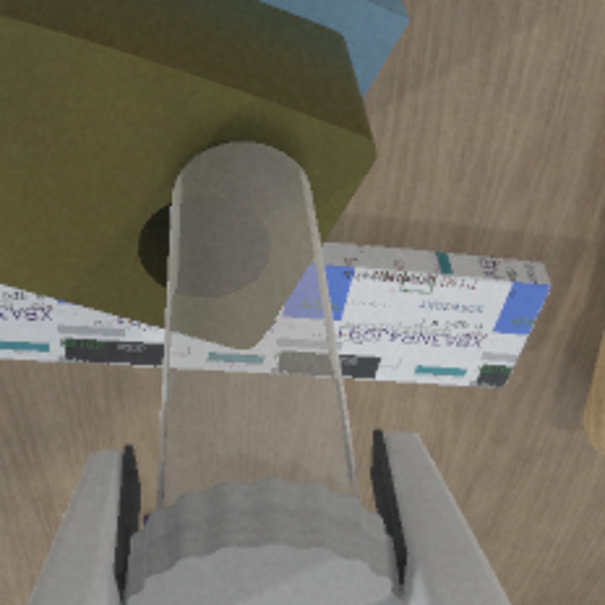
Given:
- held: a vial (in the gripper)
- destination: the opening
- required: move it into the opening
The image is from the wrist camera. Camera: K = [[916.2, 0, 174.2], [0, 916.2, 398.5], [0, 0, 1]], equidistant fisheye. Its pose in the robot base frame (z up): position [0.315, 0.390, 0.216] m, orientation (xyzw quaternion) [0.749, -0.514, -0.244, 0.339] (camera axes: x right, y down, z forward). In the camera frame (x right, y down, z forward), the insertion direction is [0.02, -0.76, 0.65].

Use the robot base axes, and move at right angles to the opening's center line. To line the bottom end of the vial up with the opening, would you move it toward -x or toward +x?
-x

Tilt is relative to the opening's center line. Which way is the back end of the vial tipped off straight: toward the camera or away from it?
The back end is tipped toward the camera.

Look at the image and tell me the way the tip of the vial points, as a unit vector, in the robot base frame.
[-0.07, -0.03, -1.00]

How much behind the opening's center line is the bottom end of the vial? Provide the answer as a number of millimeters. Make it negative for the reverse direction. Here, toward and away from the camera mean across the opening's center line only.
-16.8

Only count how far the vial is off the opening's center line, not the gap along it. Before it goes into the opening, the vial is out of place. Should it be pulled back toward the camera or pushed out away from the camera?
Pushed out

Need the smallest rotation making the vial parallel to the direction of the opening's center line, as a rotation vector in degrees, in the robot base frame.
[2, -4, 0]

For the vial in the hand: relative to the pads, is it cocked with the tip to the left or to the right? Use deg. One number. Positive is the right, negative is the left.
1

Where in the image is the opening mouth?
[204, 249]

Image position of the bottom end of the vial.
[241, 200]

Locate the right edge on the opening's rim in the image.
[271, 247]

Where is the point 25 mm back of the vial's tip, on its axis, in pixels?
[246, 274]

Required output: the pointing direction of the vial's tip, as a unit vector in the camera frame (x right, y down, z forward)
[0.02, -0.70, 0.71]

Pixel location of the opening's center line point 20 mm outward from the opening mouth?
[204, 312]

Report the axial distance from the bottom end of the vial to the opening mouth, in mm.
5.0

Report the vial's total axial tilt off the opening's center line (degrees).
5

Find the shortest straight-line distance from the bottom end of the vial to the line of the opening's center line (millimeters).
18.6
